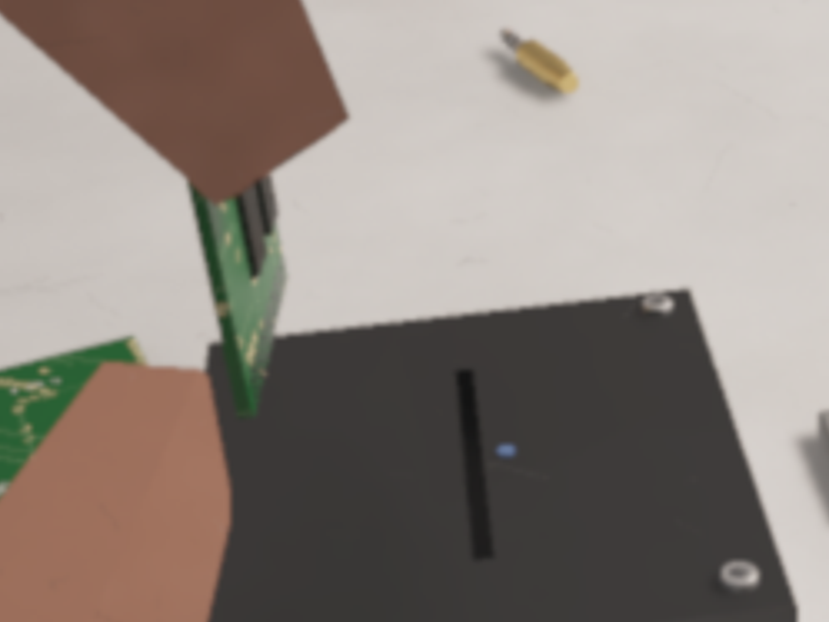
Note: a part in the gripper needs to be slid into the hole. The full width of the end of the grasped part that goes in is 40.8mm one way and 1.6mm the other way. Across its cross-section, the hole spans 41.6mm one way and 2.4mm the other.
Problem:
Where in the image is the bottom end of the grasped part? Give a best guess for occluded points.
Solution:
[265, 343]
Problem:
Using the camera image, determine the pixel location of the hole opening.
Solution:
[472, 456]
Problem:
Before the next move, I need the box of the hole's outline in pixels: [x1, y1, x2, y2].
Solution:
[454, 368, 494, 561]
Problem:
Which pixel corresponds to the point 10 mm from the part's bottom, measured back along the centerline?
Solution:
[248, 261]
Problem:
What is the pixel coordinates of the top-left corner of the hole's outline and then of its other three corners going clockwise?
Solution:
[454, 370], [473, 368], [494, 558], [472, 561]
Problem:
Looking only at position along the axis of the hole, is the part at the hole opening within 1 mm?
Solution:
No
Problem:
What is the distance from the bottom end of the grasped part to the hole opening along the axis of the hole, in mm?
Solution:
15.8 mm
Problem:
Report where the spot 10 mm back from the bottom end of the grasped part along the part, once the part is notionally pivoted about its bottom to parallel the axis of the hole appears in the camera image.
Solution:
[247, 265]
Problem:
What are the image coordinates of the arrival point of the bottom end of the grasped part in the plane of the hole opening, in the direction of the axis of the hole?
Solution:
[292, 457]
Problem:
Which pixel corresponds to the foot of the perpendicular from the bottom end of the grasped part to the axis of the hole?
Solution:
[454, 343]
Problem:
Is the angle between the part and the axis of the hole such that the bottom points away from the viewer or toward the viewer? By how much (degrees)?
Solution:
Toward, 7°
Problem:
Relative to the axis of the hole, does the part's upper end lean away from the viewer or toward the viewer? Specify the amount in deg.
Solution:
Away, 7°
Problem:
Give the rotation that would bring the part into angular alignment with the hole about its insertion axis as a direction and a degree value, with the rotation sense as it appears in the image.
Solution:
anticlockwise 2 deg
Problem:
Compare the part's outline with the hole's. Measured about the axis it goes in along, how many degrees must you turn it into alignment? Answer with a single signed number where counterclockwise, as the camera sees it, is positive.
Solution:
+2 degrees
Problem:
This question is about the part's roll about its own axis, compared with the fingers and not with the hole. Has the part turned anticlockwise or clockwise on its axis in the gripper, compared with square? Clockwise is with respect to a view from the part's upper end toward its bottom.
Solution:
Clockwise
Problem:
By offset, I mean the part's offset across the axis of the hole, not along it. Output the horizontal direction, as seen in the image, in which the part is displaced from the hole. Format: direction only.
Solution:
left
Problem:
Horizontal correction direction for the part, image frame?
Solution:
right
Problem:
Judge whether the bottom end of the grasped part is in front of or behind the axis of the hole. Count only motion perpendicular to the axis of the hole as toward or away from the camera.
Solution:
Behind
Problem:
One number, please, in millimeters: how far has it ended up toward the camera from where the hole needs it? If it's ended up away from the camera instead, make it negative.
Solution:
-6.9 mm
